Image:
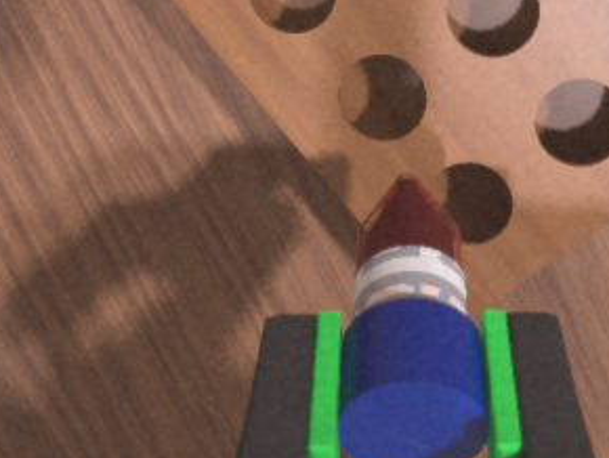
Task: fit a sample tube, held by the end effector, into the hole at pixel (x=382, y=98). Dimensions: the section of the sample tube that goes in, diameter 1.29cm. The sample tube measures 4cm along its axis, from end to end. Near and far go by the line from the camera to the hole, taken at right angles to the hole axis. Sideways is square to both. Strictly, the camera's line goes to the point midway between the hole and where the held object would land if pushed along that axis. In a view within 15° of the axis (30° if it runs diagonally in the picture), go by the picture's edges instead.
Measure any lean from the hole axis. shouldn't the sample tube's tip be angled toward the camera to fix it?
no
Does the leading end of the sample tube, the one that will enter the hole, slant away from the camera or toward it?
toward
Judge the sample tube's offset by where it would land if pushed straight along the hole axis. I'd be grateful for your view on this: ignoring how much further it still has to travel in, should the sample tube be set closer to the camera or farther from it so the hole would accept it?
closer
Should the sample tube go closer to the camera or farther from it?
Closer
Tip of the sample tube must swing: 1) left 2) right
2
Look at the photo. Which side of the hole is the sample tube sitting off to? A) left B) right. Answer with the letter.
B
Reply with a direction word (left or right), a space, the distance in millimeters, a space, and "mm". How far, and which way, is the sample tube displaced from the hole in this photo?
right 8.5 mm
